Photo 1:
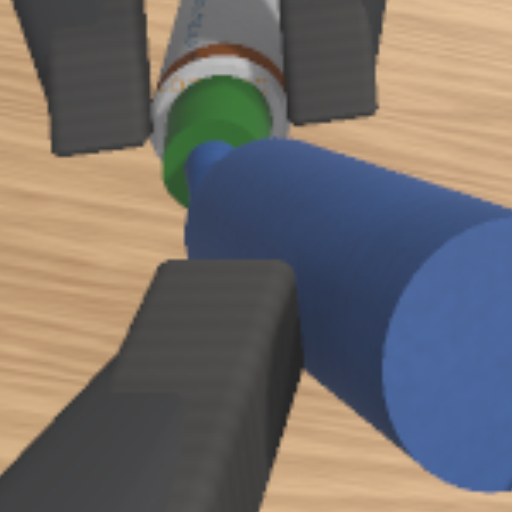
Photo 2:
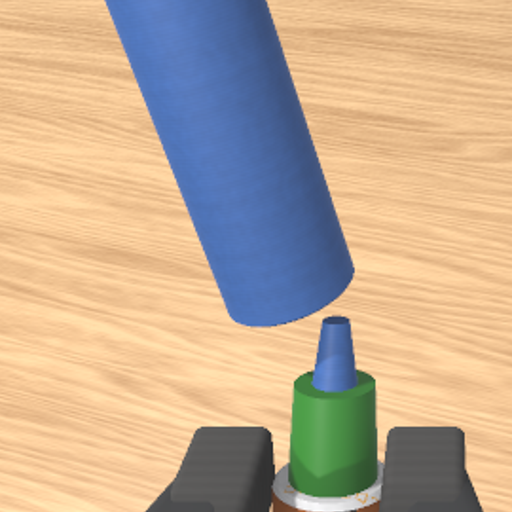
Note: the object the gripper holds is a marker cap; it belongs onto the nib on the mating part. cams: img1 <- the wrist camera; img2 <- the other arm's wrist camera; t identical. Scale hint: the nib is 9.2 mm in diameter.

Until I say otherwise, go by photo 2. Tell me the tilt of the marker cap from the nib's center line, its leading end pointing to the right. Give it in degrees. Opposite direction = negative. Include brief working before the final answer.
Leading end at (292, 290)
20 mm back along its center line: (228, 112)
If it were straight, that would be at (295, 96)
The difference has a component of 64.1 px to the left
At about 10.46 px/mm, that's 64.1 / 10.46 = 6.1 mm
Its rear end leans asin(6.1 / 20) = 18° that way, so its leading end points to the right
So: 18
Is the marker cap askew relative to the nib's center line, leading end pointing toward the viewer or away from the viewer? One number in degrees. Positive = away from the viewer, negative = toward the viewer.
12
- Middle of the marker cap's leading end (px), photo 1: (270, 223)
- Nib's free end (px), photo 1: (208, 199)
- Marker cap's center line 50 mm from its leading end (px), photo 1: (502, 348)
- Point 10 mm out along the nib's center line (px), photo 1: (200, 254)
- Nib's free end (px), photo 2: (336, 320)
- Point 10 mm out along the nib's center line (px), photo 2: (337, 223)
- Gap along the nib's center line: 2.5 mm
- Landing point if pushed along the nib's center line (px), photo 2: (292, 313)
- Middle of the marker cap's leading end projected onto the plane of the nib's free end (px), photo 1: (271, 210)
